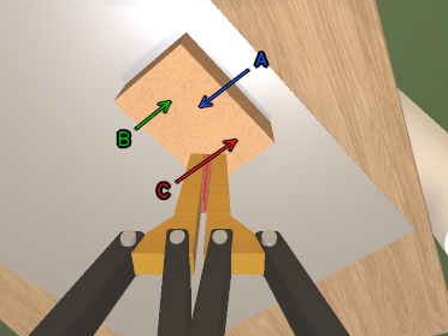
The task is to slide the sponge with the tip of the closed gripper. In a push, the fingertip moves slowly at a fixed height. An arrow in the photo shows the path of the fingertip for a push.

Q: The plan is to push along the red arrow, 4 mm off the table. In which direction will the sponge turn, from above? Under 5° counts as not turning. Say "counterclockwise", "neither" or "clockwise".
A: counterclockwise
